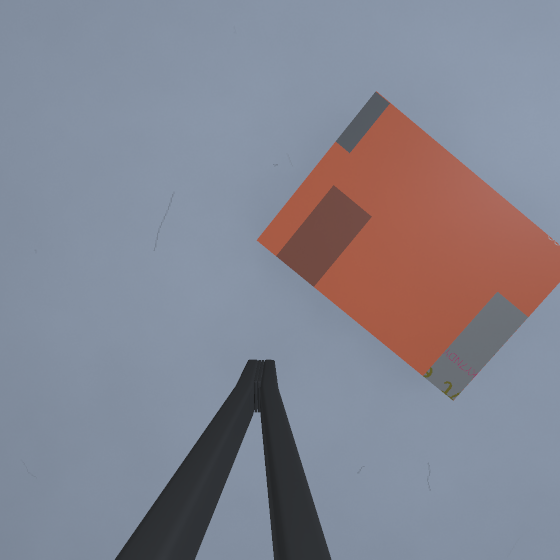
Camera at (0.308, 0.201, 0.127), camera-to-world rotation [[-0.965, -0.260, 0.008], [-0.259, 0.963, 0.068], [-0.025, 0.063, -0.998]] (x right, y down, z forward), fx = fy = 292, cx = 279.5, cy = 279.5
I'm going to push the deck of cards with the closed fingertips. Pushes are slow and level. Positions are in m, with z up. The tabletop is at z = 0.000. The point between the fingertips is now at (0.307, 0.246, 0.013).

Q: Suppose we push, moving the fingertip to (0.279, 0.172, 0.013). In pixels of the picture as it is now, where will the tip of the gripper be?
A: (380, 208)

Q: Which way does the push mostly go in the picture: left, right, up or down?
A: up

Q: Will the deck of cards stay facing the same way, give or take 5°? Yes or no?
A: No
